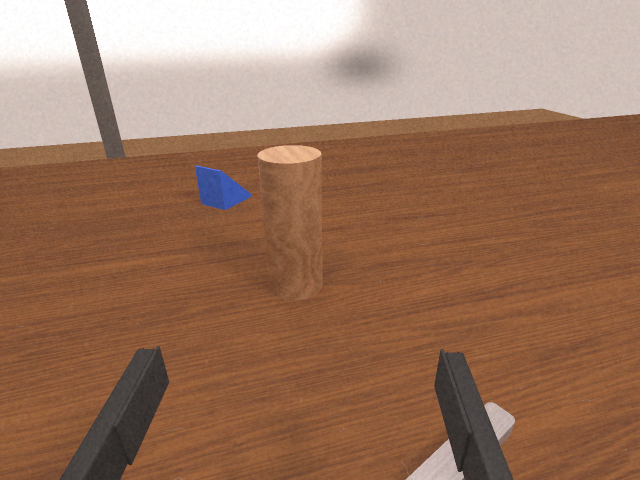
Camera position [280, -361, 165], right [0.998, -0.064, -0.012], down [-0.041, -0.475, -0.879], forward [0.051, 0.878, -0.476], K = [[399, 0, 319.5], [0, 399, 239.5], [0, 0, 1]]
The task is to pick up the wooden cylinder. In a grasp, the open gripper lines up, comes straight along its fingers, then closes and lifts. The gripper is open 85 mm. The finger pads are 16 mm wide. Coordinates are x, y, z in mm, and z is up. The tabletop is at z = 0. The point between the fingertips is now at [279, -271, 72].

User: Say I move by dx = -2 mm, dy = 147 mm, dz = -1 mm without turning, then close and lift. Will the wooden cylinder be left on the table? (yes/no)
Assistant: no

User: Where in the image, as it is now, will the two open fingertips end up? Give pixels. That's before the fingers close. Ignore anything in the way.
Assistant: [225, 193] and [358, 193]
